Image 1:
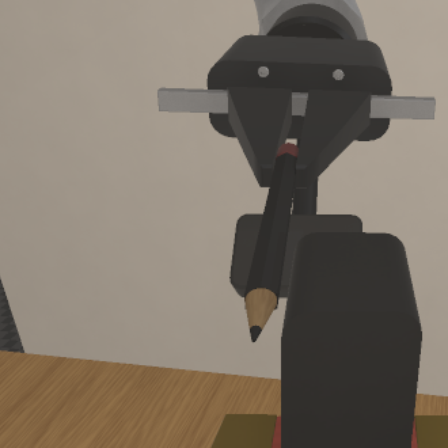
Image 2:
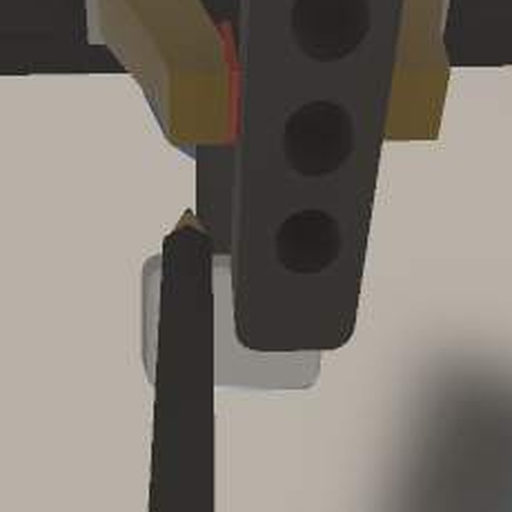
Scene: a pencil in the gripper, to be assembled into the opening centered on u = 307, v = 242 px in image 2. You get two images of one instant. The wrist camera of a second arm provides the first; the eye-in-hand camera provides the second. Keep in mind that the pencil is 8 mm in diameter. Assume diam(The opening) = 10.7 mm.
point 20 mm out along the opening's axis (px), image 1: (349, 262)

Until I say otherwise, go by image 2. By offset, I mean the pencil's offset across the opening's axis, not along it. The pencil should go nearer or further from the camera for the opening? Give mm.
Further, 9.3 mm.

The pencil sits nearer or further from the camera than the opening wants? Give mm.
Nearer, 9.3 mm.

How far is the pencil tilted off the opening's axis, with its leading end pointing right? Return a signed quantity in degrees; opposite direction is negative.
1.2

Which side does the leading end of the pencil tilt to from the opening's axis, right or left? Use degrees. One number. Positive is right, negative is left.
1.2
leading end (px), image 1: (253, 340)
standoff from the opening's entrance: 2.9 mm
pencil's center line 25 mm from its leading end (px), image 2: (186, 302)

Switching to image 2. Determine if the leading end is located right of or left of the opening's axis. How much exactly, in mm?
17.6 mm left
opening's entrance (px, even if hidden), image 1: (350, 322)

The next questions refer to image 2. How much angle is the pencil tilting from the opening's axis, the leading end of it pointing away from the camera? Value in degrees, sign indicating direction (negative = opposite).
-1.2
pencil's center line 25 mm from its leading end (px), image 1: (267, 265)
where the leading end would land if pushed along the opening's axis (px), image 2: (188, 201)
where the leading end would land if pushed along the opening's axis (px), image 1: (251, 351)
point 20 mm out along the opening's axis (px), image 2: (320, 310)
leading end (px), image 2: (188, 210)
